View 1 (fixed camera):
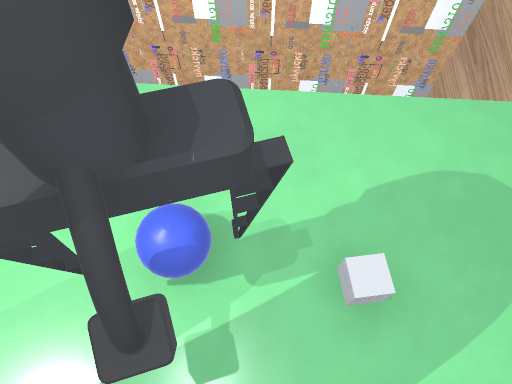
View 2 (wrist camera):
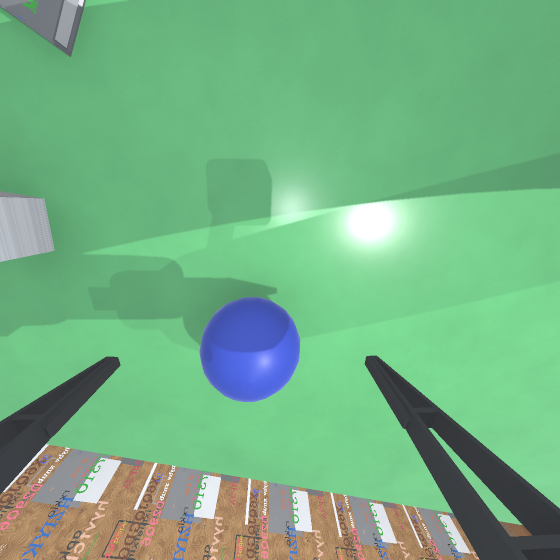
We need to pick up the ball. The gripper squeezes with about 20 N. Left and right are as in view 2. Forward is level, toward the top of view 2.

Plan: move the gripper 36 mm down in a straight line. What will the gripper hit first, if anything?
Nothing
